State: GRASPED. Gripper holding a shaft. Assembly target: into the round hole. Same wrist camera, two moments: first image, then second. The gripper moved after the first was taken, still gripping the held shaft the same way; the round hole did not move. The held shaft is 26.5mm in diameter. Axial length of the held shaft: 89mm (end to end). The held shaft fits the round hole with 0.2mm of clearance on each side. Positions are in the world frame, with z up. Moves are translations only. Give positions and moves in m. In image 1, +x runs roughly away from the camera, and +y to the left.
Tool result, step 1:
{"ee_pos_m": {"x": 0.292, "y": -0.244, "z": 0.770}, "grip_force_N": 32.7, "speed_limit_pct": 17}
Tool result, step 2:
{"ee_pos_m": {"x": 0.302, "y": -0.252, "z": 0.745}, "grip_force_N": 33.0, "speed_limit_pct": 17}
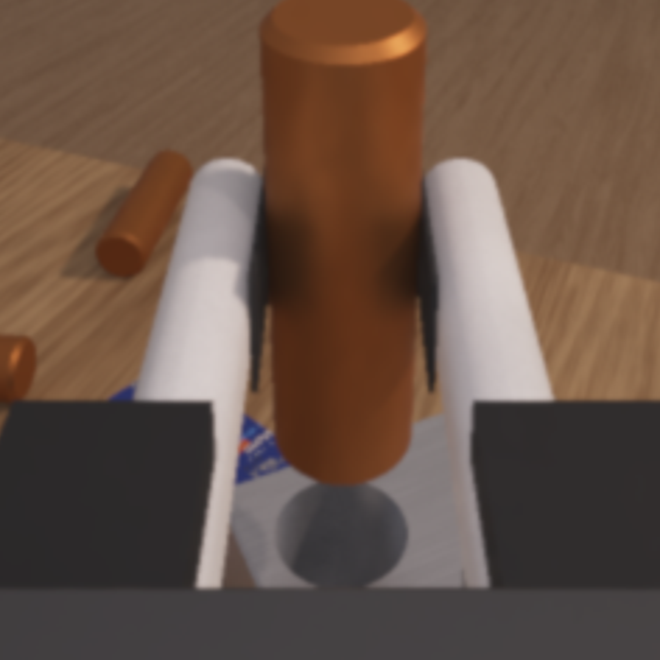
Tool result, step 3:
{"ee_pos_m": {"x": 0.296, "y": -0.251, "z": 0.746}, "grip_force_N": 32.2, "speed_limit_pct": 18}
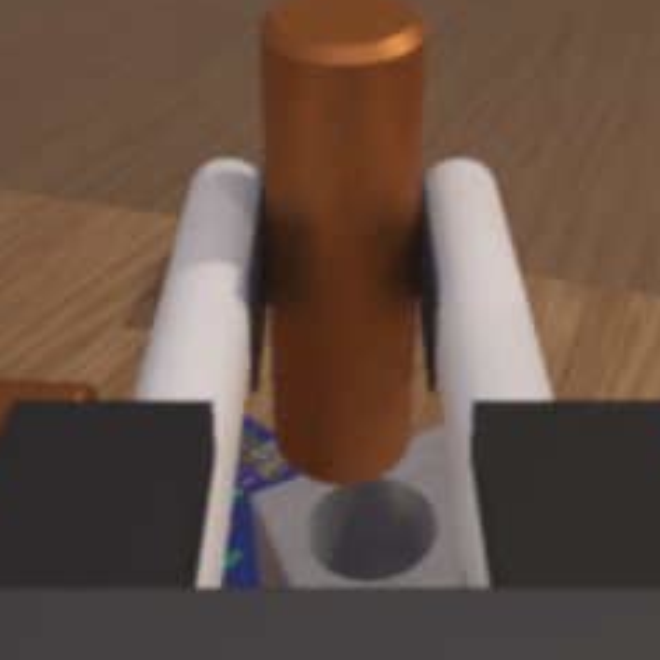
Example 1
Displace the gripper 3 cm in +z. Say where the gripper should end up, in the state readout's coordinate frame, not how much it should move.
{"x": 0.296, "y": -0.251, "z": 0.776}

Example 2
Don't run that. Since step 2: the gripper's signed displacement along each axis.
{"x": -0.006, "y": 0.001, "z": 0.001}

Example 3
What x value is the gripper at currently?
0.296

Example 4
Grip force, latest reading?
32.2 N
